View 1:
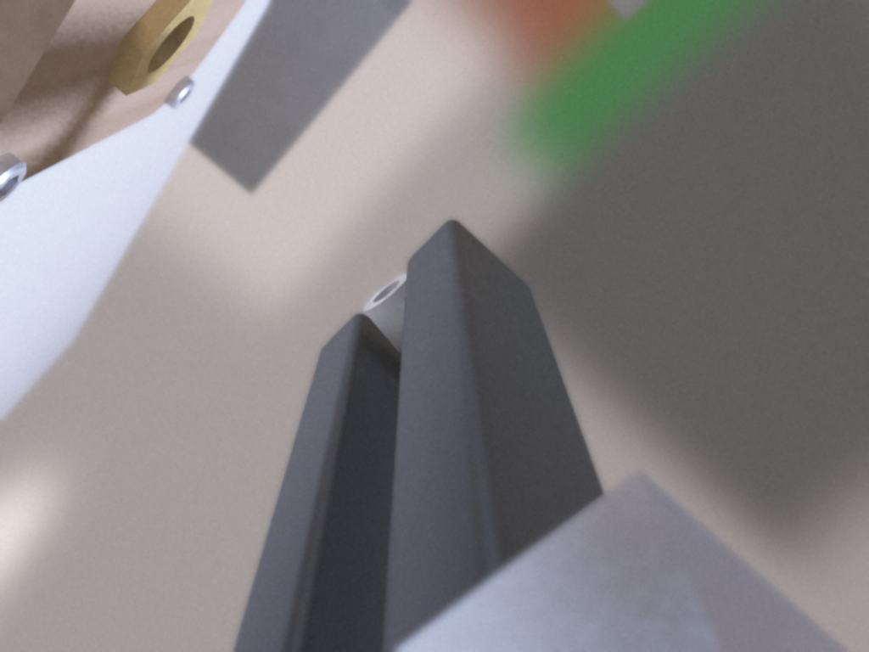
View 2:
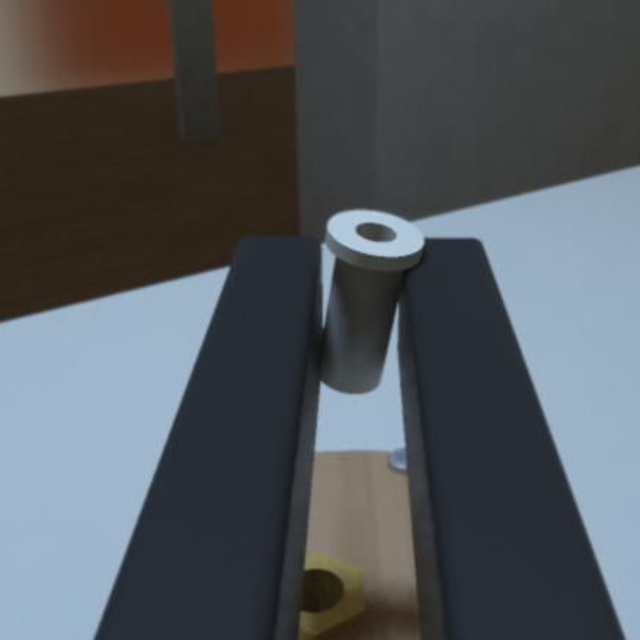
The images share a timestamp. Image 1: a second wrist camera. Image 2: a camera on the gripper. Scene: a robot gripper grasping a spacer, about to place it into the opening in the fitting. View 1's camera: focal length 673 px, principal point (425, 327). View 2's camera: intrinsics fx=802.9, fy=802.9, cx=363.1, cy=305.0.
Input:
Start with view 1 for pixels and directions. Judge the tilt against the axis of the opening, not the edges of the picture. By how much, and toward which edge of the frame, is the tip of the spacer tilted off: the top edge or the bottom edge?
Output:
10° toward the top edge
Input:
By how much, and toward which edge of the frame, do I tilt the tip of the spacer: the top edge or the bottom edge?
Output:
10° toward the bottom edge
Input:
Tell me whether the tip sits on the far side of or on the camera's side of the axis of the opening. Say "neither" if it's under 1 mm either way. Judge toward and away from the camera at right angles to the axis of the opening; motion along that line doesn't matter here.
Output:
Camera's side
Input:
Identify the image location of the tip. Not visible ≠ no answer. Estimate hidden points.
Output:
(386, 291)
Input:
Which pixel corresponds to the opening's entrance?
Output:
(171, 44)
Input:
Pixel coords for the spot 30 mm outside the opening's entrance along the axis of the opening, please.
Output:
(340, 193)
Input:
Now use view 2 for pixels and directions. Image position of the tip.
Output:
(349, 373)
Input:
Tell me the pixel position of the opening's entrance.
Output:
(315, 590)
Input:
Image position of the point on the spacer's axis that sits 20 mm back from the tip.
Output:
(373, 246)
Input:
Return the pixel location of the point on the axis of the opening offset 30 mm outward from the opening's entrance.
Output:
(311, 442)
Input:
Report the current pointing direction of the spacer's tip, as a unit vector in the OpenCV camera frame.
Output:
[-0.16, 0.84, 0.52]
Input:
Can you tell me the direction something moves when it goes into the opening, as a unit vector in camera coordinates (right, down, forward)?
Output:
[-0.01, 0.90, 0.44]
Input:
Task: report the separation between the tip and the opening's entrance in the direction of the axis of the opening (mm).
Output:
44.7 mm
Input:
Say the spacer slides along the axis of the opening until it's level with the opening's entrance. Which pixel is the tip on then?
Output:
(349, 609)
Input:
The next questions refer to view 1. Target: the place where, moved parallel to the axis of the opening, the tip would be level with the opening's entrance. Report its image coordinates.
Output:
(136, 81)
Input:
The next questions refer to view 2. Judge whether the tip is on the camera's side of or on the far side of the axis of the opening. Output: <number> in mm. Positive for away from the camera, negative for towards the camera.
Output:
-4.4
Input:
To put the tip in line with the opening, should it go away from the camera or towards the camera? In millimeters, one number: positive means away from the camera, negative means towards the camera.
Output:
+4.4
